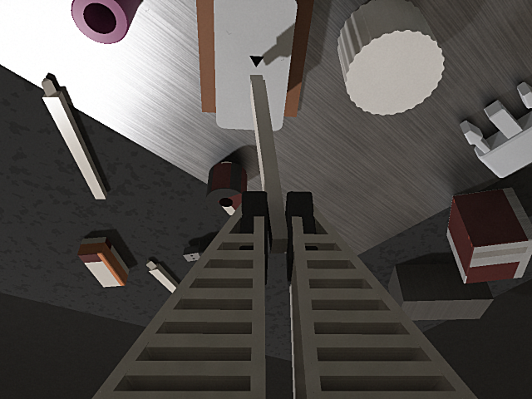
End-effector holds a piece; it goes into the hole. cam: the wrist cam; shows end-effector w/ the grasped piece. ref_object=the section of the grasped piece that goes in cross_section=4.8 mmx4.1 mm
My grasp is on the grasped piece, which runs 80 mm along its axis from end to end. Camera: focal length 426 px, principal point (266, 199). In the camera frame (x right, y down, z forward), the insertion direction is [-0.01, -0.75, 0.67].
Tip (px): (255, 77)
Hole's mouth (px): (256, 59)
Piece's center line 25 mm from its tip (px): (261, 116)
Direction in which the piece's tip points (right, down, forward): [-0.09, -0.73, 0.68]
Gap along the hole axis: 6 mm
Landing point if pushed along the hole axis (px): (256, 69)
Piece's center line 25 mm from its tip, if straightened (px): (255, 118)
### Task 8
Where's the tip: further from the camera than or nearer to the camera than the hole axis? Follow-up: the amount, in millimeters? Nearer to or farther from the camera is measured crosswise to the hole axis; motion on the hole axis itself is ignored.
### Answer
4 mm further
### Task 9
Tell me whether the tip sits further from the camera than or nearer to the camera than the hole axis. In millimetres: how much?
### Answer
4 mm further
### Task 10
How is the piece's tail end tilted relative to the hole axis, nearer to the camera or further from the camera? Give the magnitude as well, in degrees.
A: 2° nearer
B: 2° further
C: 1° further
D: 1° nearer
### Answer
A
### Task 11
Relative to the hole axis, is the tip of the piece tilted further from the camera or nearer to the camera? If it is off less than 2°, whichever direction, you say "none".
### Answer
none
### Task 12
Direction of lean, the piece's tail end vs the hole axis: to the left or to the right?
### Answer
Right
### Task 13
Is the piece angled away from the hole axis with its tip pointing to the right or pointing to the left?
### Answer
Left
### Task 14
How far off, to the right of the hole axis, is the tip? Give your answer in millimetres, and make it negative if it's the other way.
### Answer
0
